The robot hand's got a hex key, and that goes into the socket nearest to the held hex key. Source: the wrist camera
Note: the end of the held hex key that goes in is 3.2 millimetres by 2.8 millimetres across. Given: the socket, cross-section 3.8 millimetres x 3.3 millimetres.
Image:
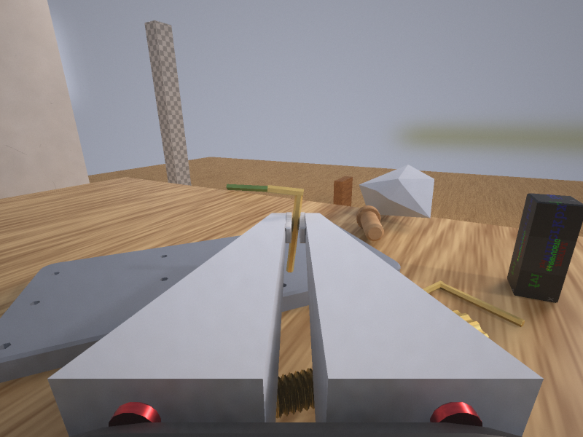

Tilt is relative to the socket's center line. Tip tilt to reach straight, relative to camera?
3° toward the camera.
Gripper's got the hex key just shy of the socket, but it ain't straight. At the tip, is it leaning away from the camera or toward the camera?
Away
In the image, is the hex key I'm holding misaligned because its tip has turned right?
No
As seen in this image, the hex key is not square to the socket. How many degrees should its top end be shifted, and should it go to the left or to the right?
7 degrees, to the left
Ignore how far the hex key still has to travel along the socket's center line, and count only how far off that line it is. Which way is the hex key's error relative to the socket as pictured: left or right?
Right
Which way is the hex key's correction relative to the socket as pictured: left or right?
Left
